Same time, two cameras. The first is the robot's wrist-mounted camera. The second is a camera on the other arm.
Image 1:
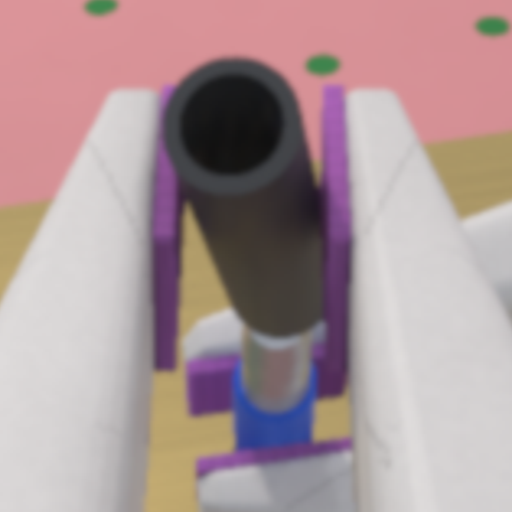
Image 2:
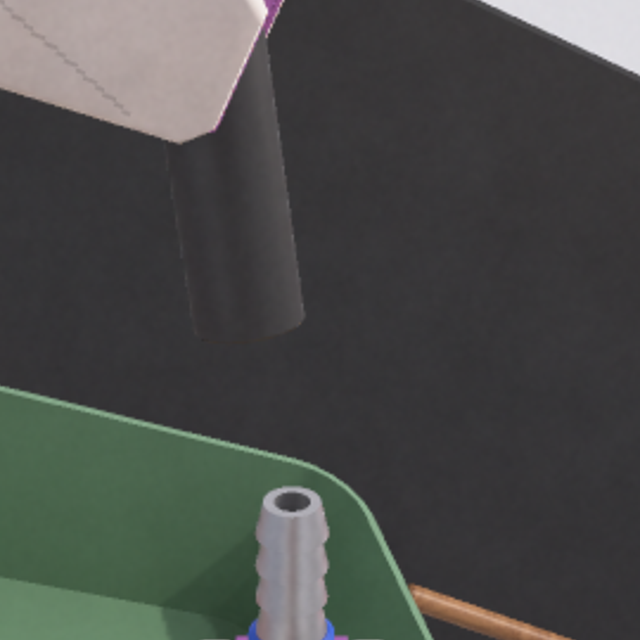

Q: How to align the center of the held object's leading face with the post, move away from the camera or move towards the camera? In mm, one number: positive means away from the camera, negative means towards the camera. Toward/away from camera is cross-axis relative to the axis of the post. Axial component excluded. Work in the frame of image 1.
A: +3.7
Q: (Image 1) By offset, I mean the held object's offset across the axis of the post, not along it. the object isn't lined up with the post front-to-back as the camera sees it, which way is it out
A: forward, toward the camera
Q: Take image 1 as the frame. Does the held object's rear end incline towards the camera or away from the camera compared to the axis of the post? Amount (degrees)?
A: towards, 9°
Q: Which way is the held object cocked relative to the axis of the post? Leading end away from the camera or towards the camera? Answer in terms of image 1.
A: away
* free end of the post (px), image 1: [277, 321]
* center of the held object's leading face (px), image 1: [282, 281]
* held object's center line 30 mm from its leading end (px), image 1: [246, 169]
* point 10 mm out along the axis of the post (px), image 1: [278, 274]
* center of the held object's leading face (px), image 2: [249, 326]
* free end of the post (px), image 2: [292, 501]
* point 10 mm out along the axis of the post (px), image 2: [292, 401]
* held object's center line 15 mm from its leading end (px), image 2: [223, 152]
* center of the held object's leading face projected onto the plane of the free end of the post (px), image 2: [251, 500]
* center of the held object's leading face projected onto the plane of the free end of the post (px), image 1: [279, 360]
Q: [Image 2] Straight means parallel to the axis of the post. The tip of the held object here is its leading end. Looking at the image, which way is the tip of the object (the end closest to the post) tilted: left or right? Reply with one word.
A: right
